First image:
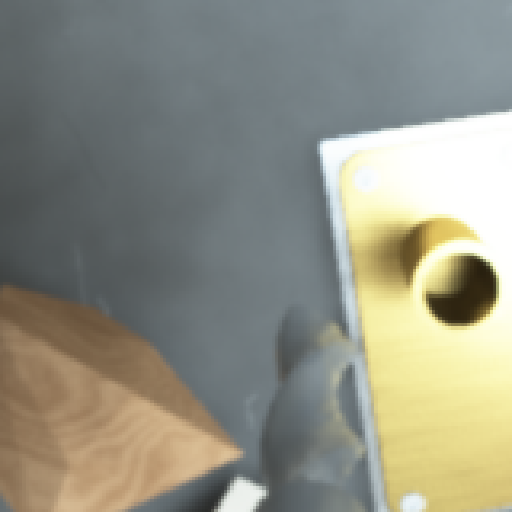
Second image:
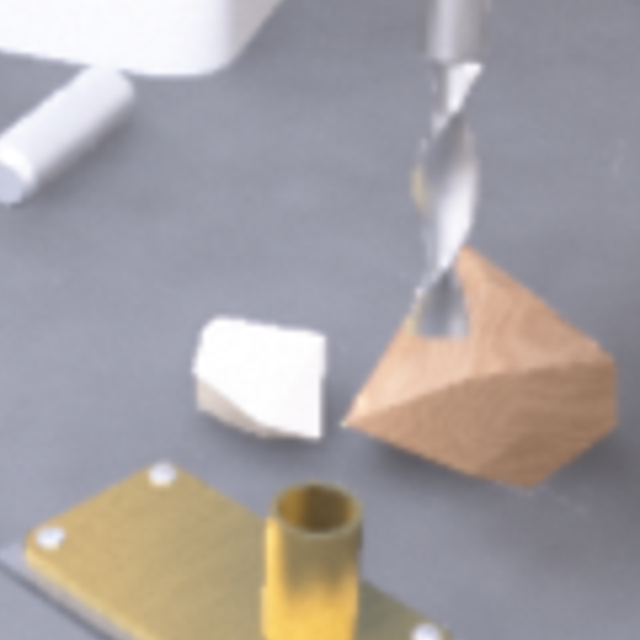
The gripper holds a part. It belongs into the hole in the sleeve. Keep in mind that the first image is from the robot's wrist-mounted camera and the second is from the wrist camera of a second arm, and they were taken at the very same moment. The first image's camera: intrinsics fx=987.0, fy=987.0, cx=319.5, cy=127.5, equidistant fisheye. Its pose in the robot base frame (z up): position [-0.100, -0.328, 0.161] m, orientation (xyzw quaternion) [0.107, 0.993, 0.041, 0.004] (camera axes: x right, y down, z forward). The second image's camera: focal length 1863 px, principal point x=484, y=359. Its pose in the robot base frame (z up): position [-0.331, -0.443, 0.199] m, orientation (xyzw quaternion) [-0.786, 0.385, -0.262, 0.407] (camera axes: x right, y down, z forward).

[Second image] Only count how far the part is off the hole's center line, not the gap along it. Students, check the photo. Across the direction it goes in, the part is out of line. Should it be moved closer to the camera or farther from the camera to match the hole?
Closer
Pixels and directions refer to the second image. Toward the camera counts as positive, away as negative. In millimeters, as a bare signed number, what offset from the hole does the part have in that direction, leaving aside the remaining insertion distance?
-16.0
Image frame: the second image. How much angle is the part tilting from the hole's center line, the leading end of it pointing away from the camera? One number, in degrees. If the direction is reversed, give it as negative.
-4
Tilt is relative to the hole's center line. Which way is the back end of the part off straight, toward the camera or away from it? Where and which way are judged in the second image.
Away from the camera, by 4°.
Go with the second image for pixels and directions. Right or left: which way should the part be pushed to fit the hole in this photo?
It should be pushed to the left.
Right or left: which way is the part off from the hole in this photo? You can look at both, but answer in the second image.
It's off to the right.
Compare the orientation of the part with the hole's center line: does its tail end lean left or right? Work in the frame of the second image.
Left
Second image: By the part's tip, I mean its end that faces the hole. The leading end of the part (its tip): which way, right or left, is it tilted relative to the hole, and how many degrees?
Right, 2°
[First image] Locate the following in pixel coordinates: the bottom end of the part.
x=318, y=333
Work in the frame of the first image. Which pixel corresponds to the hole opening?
x=461, y=289
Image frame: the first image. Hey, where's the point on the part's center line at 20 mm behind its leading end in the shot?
x=316, y=389
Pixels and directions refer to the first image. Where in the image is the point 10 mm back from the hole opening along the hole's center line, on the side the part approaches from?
x=470, y=304
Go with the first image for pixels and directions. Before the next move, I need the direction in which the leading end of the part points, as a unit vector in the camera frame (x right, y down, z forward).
[0.02, -0.16, 0.99]
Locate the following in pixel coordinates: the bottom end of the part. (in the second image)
x=437, y=333
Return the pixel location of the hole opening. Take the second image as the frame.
x=316, y=509
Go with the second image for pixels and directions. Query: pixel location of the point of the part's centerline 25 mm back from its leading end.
x=443, y=205
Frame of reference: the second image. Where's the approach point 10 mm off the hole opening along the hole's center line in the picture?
x=319, y=464
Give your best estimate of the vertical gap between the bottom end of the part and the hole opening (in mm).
29.5
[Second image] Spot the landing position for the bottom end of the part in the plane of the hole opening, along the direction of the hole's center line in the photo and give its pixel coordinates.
x=423, y=465
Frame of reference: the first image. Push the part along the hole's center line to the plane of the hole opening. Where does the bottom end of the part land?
x=318, y=284
